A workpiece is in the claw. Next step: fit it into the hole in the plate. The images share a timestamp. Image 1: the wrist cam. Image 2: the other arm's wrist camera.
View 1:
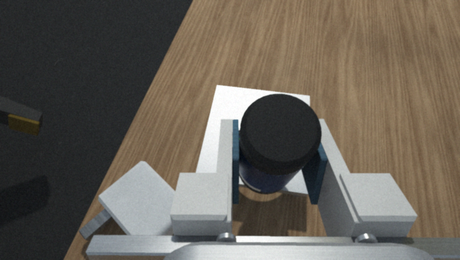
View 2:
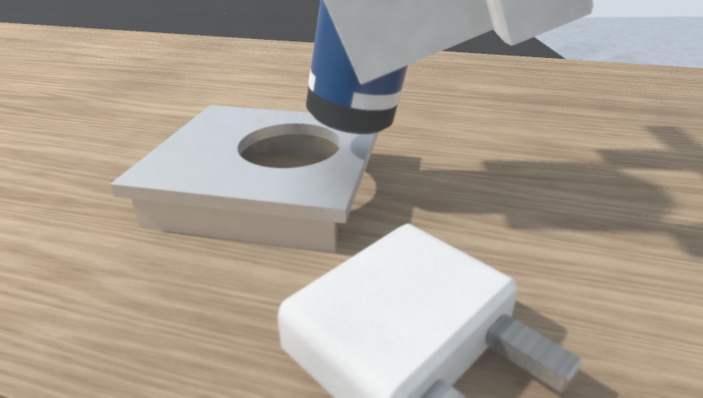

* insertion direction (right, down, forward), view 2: [0.00, 0.84, 0.54]
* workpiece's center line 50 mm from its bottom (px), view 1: (278, 134)
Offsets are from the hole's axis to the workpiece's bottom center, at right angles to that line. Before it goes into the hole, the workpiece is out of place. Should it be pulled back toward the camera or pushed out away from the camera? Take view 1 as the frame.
Pushed out
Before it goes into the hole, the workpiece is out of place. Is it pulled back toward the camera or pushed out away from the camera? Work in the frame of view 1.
Pulled back
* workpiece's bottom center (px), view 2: (348, 117)
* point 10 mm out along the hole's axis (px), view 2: (287, 114)
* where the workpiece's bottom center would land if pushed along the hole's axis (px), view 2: (349, 145)
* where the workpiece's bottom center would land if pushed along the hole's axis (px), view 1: (262, 175)
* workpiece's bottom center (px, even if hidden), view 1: (264, 168)
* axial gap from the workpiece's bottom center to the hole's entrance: 10 mm
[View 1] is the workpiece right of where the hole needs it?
yes
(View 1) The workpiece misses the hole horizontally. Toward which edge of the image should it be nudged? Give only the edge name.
left
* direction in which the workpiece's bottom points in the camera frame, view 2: [-0.19, 0.83, 0.53]
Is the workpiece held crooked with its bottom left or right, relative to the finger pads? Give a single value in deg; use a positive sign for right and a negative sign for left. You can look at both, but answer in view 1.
0
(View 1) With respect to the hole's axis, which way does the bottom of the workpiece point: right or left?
left
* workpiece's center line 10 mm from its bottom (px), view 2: (355, 86)
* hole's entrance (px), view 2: (289, 143)
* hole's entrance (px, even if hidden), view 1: (261, 144)
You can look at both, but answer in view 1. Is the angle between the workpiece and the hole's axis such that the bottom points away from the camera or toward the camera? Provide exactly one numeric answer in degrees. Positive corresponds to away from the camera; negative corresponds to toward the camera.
11
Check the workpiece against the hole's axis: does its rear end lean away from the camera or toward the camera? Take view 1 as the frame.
toward
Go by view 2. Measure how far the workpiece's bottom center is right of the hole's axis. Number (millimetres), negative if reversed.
19
